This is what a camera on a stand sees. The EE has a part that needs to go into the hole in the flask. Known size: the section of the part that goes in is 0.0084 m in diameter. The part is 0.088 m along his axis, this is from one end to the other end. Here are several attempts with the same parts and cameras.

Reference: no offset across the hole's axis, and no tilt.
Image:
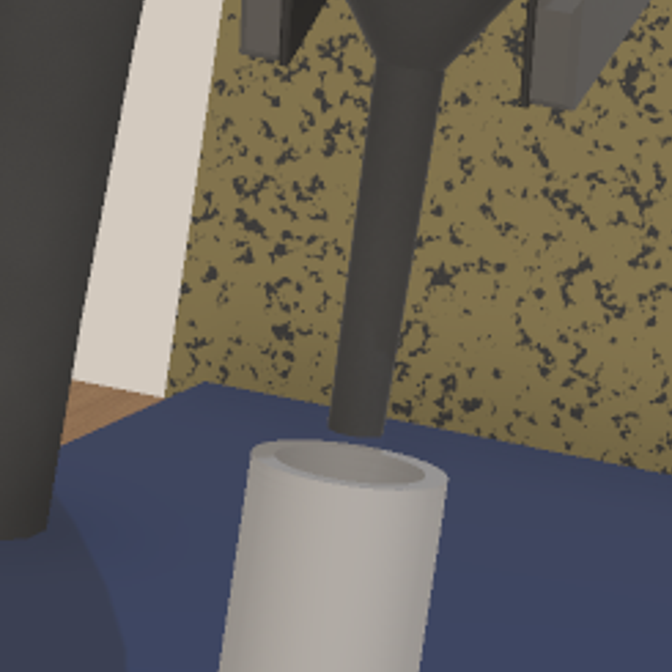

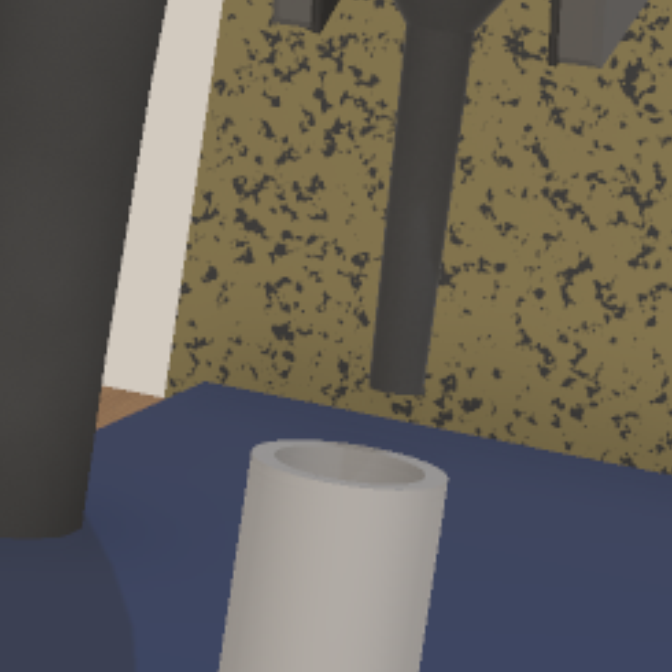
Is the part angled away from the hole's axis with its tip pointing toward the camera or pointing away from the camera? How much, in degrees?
1.2° toward
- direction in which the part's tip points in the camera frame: [-0.12, 0.99, 0.04]

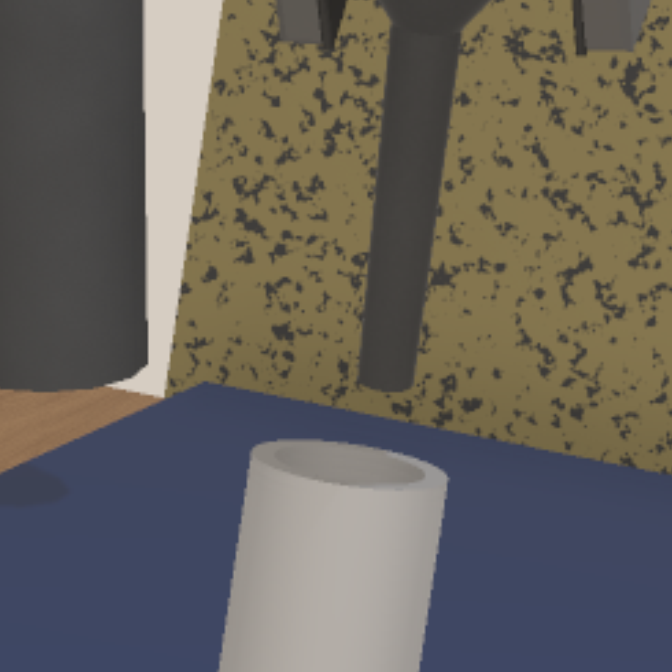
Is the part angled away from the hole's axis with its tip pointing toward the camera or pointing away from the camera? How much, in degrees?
11.0° away
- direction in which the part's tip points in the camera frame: [-0.12, 0.96, 0.25]

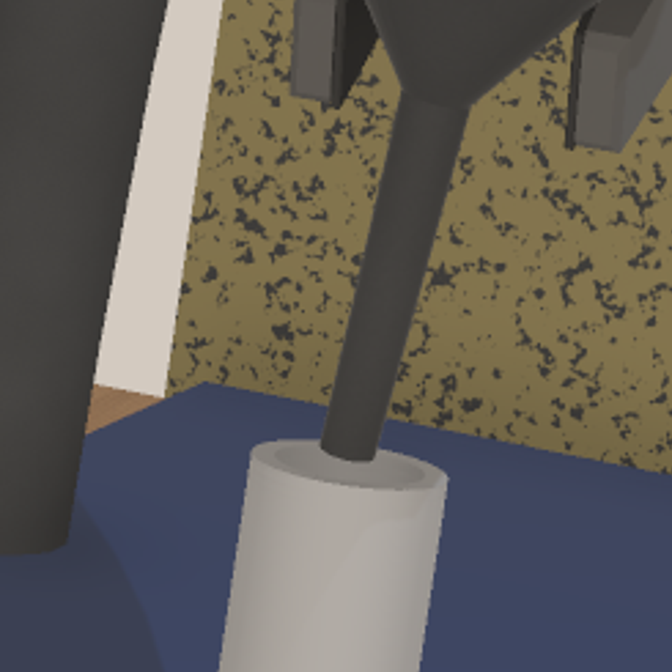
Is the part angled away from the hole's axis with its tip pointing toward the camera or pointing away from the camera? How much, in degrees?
7.1° away
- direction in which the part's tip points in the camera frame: [-0.25, 0.95, 0.18]

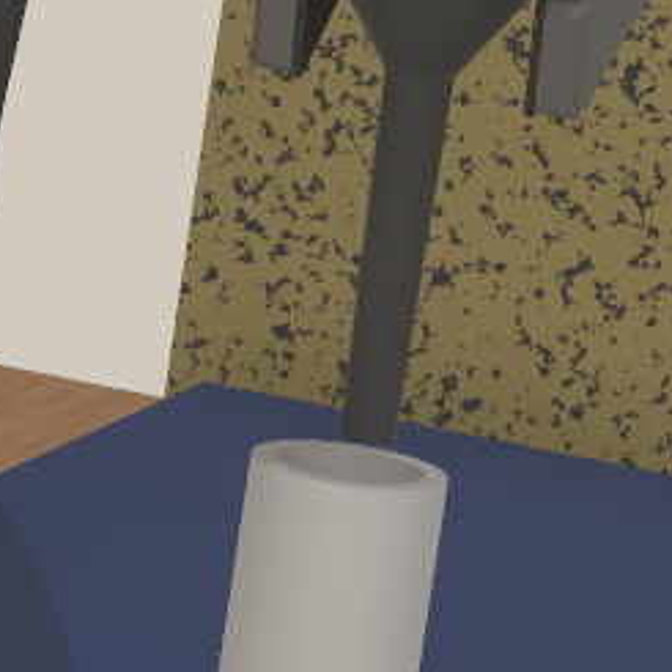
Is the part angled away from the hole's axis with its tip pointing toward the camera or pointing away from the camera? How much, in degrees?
1.8° away
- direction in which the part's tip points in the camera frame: [-0.15, 0.98, 0.09]

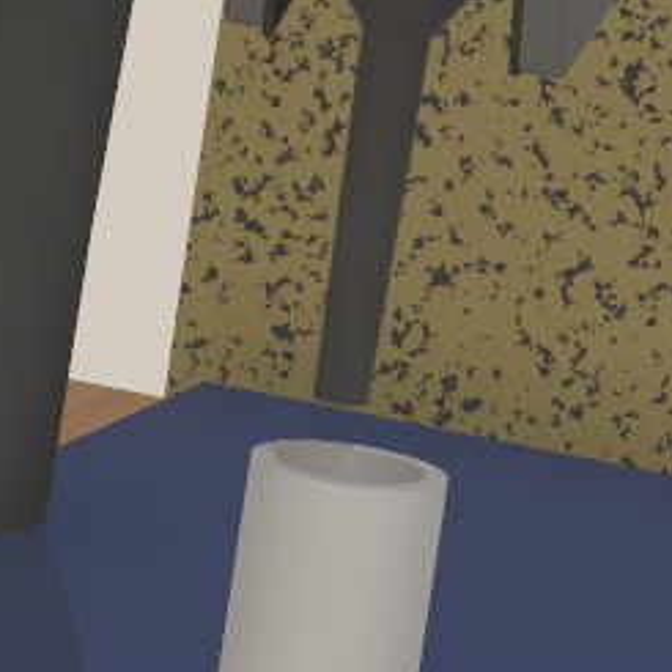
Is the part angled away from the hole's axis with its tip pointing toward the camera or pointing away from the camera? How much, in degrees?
0.0°
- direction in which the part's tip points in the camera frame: [-0.15, 0.99, 0.06]

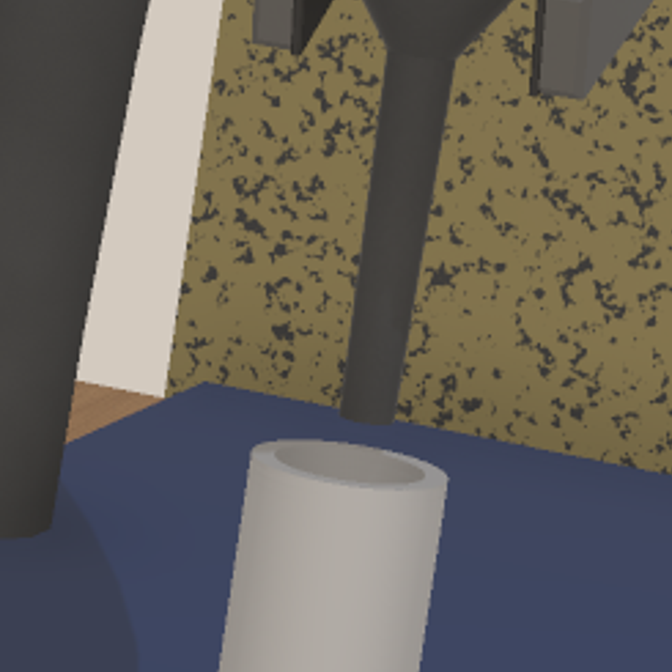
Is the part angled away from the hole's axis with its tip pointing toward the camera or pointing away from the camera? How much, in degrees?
0.2° toward
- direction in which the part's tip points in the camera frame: [-0.15, 0.99, 0.06]

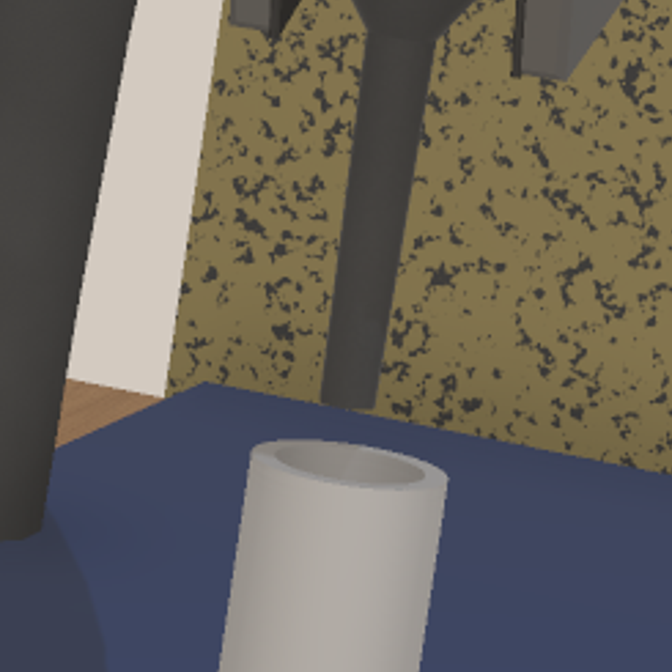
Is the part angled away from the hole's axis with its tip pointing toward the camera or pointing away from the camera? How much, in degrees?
0.0°
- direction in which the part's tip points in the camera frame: [-0.15, 0.99, 0.06]
